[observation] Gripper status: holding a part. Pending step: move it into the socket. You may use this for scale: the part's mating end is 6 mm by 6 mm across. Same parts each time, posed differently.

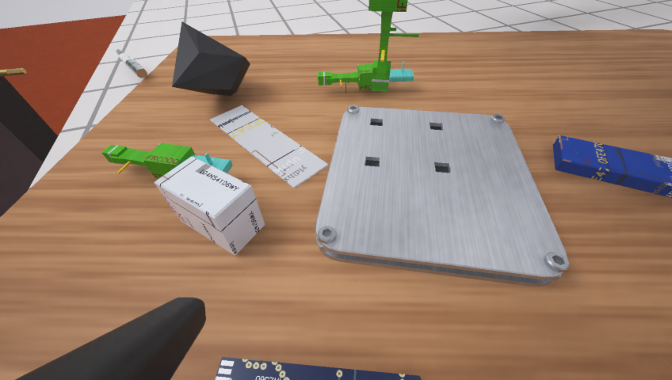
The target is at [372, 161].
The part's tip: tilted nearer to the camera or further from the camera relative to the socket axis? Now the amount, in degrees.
0°
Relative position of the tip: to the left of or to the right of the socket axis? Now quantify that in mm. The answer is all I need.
0.0 mm
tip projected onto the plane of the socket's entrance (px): [372, 161]

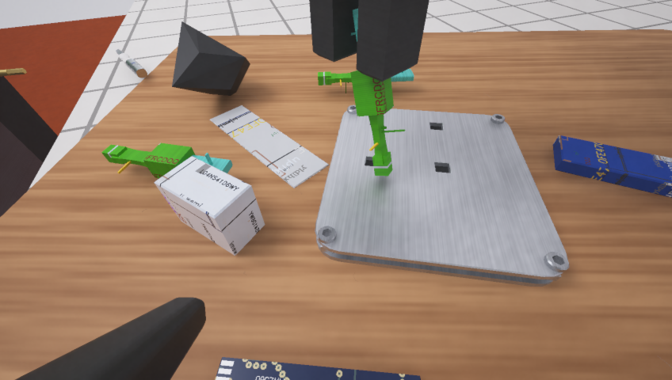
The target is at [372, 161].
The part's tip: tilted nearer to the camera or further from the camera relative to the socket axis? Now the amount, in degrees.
nearer, 20°
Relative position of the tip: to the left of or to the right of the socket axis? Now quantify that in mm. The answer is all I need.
right, 5.6 mm
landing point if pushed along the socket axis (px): [383, 178]

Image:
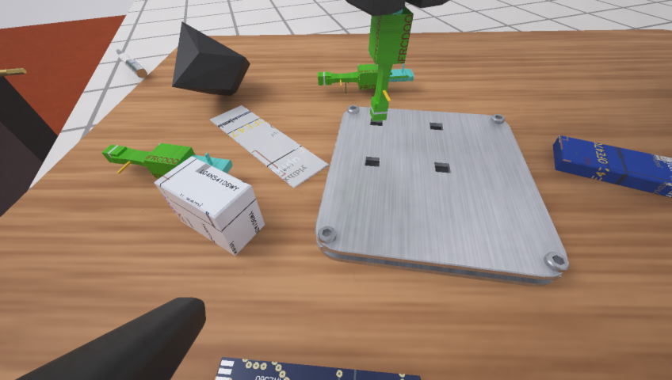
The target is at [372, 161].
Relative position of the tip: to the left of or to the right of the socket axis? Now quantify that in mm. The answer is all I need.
right, 0.4 mm
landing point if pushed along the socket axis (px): [374, 146]

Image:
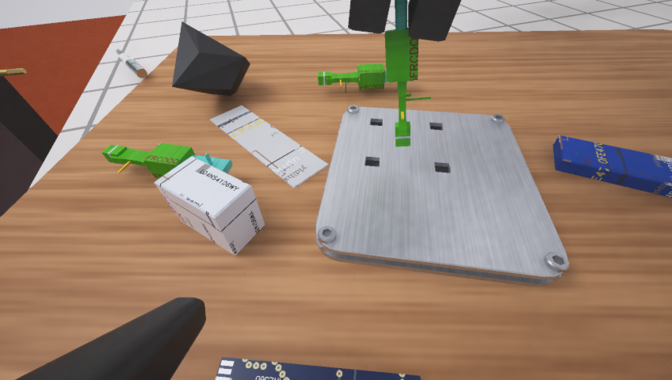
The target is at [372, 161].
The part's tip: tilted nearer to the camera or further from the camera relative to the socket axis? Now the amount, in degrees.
nearer, 15°
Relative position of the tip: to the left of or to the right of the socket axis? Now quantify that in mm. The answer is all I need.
right, 12.0 mm
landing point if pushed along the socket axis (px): [398, 167]

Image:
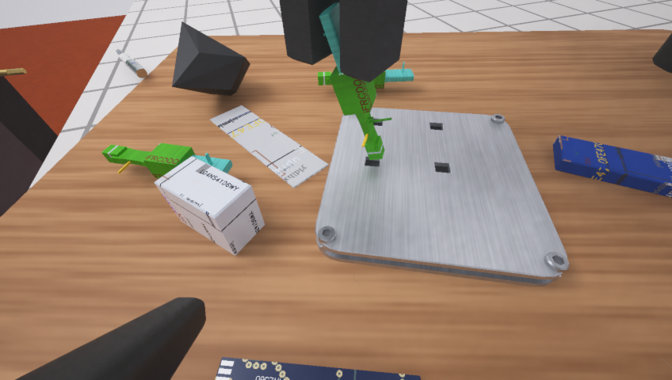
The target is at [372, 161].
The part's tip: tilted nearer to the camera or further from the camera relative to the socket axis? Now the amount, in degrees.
0°
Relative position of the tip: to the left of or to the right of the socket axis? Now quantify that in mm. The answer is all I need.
right, 1.8 mm
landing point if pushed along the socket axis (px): [376, 161]

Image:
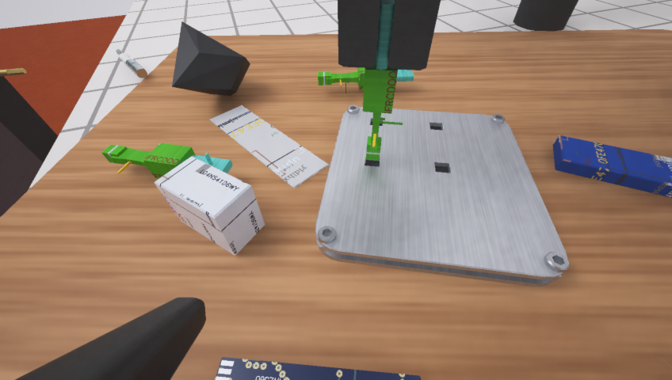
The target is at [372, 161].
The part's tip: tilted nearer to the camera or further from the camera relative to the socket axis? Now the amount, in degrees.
0°
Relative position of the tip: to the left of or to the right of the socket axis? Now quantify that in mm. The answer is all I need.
left, 0.1 mm
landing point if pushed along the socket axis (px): [372, 161]

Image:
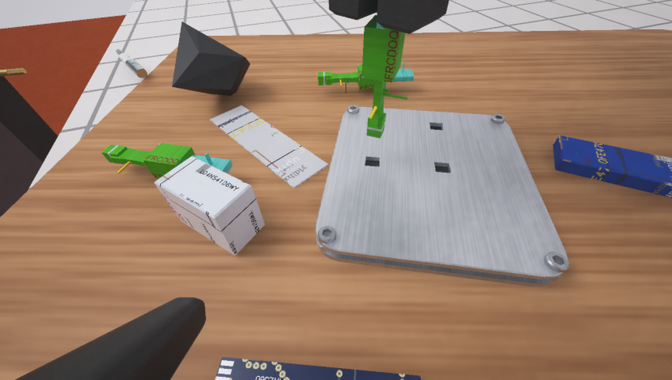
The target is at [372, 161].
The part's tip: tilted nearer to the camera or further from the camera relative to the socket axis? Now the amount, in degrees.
0°
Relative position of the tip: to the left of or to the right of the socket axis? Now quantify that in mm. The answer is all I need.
0.0 mm
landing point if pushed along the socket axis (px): [372, 161]
